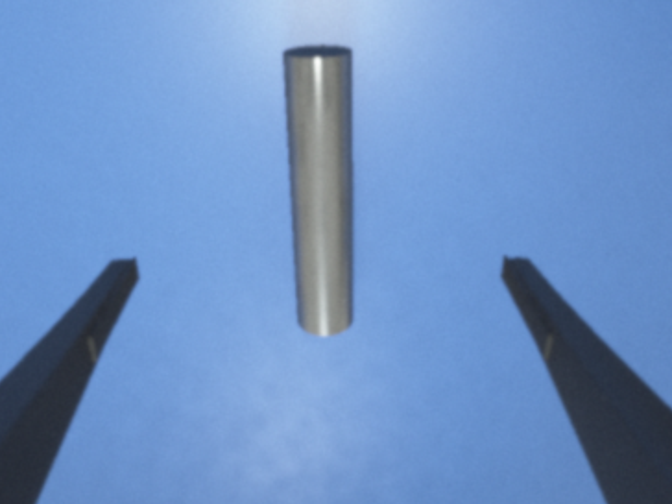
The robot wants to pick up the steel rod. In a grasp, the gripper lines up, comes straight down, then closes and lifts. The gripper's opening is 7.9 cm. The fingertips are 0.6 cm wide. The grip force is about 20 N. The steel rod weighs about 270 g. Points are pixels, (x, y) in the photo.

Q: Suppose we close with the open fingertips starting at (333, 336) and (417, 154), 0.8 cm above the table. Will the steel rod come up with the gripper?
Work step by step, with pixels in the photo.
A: Way in: clear.
The fingers overlap it by 1.2 cm from their tips.
They meet a corner or a slope.
That's too steep for friction to hold.
Answer: No
